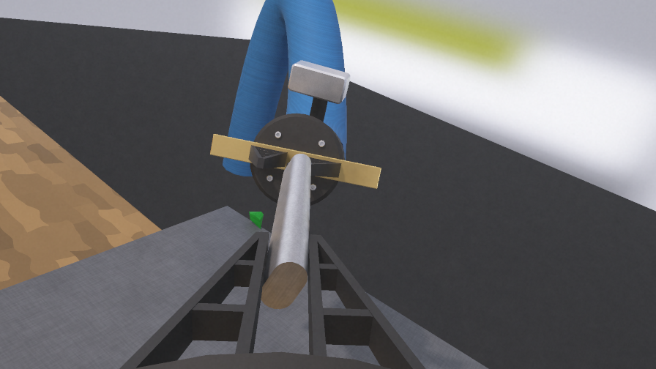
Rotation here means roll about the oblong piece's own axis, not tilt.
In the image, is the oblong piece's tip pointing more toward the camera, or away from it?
away
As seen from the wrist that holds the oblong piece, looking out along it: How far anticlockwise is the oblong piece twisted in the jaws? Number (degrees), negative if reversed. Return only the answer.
-27
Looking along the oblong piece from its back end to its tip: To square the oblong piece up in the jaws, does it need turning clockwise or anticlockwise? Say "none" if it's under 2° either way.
anticlockwise
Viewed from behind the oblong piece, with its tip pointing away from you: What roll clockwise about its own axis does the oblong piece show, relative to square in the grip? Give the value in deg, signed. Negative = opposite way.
+27
